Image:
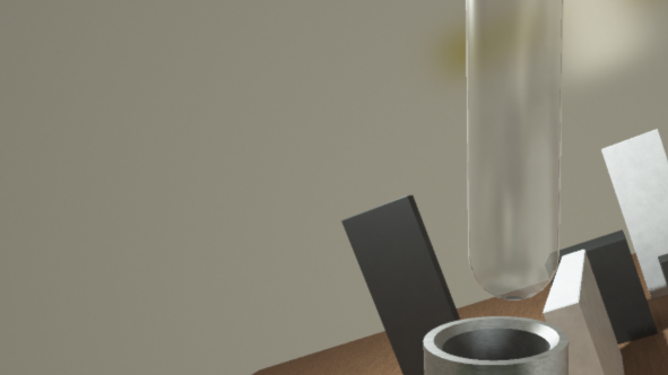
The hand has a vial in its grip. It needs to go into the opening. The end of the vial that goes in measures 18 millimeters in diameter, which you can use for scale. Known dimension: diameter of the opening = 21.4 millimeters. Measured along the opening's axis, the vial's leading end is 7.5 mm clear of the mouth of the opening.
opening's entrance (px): [496, 336]
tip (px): [513, 298]
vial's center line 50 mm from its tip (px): [514, 37]
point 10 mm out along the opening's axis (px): [496, 287]
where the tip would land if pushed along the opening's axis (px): [513, 334]
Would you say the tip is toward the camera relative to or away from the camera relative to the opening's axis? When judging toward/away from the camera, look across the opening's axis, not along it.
away
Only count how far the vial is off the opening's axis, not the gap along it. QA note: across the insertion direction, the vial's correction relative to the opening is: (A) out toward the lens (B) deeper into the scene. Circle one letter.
A
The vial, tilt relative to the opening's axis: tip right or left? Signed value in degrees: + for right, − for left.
0
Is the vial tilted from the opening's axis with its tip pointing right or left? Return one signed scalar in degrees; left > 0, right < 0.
0
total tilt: 0 degrees
